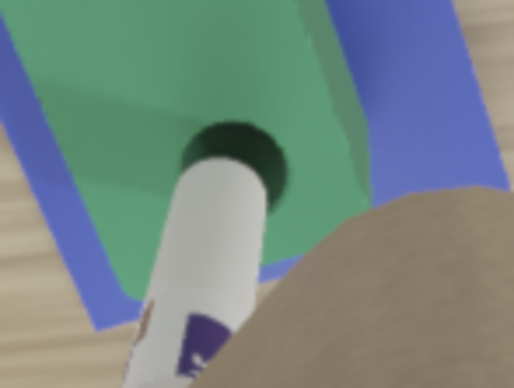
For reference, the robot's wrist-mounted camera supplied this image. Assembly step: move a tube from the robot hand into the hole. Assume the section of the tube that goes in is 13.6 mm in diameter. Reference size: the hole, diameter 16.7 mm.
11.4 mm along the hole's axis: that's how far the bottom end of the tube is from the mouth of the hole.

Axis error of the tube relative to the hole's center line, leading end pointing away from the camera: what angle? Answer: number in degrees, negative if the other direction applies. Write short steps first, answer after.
If it were straight, the tube would be seen about 25° from end-on
It's seen about 25° from end-on
Its back end leans 25 - 25 = 0°
Final answer: 0

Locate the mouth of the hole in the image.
(233, 173)

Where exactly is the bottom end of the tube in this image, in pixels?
(220, 198)

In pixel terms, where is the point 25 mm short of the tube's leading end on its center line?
(205, 277)

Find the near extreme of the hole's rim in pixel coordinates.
(242, 123)

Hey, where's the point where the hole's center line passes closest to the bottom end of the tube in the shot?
(227, 203)

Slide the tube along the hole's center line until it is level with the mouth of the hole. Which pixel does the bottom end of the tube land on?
(226, 168)
